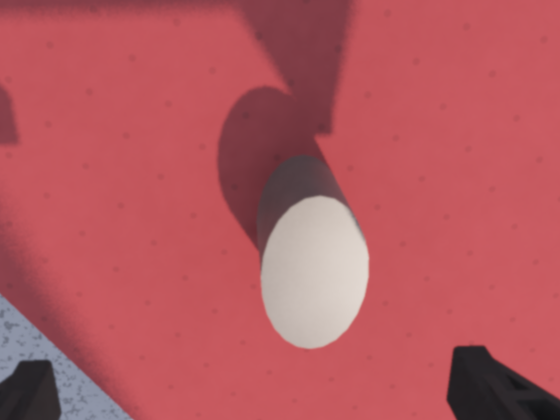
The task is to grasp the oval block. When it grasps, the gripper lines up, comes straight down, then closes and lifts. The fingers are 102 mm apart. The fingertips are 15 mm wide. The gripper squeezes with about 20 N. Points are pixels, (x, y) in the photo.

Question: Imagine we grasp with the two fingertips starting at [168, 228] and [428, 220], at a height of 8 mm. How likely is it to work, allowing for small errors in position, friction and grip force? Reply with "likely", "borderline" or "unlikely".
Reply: likely
